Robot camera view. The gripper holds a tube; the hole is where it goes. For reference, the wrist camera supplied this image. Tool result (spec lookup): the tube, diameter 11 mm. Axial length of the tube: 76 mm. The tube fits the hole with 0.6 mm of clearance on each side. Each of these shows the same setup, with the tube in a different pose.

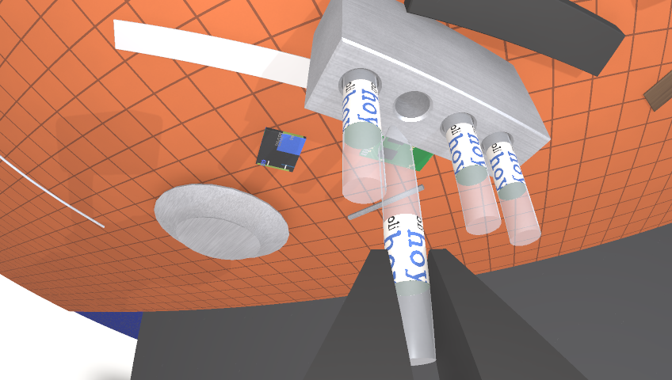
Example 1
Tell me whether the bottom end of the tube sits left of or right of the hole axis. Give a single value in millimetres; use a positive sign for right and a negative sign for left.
-8
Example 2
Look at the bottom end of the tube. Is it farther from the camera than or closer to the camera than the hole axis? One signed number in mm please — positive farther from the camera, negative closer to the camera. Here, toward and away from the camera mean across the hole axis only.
4
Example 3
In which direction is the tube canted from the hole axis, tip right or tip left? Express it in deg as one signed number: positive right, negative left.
0

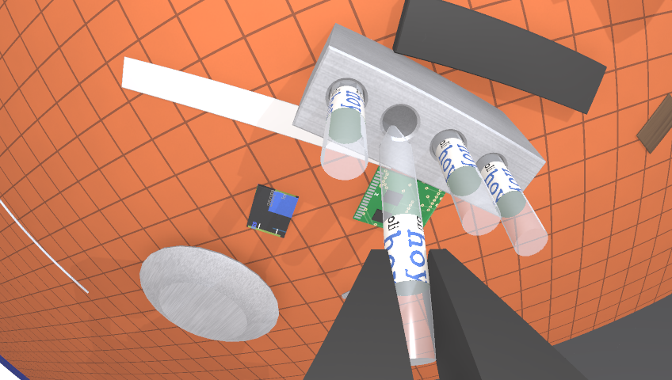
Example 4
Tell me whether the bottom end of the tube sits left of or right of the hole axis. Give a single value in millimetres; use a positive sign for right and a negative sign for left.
-3
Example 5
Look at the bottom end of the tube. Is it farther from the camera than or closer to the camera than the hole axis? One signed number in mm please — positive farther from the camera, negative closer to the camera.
1
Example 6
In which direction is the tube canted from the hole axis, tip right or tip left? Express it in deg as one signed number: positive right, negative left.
5

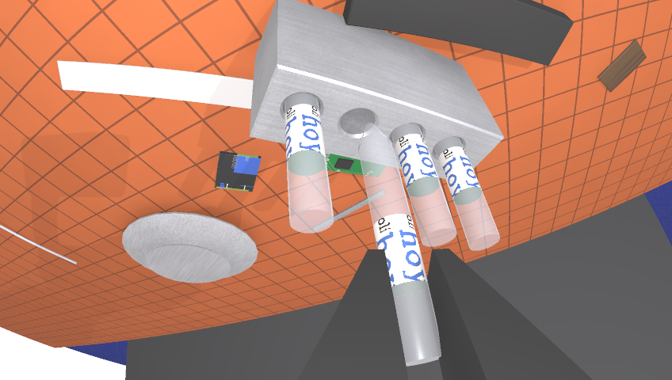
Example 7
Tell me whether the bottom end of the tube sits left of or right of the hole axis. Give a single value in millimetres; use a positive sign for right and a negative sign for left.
4
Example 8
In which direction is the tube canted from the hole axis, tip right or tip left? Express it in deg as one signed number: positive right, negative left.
0

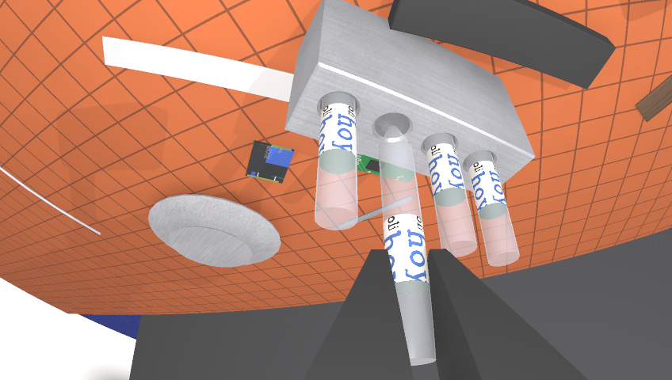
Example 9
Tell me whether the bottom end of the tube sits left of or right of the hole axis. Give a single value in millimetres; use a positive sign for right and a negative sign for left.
0
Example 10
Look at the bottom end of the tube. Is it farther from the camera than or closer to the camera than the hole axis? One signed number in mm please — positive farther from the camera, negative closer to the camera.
0
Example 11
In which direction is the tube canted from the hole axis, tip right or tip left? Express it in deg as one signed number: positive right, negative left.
0

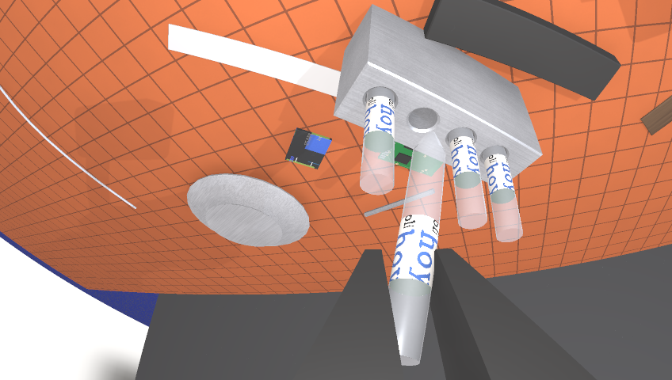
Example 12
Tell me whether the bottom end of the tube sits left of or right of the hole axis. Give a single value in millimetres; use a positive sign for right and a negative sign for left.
3
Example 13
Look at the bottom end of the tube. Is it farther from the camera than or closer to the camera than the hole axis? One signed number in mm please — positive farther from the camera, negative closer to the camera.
-13
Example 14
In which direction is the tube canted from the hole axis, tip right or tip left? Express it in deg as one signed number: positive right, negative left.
8

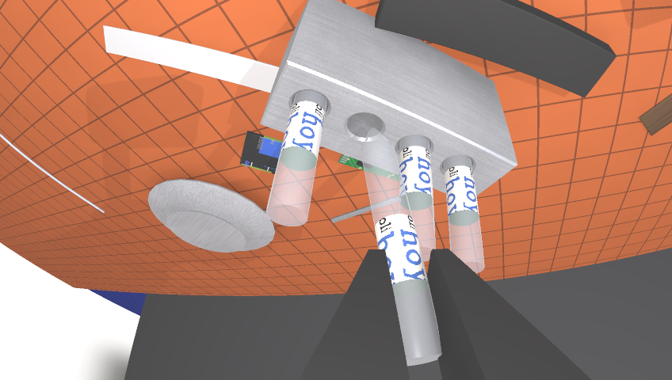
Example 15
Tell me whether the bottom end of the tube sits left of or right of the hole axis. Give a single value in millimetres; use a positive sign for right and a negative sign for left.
3
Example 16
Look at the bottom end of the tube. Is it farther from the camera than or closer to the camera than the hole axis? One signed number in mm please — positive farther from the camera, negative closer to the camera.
1
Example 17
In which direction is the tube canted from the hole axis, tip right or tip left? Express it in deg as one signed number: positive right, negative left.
-11
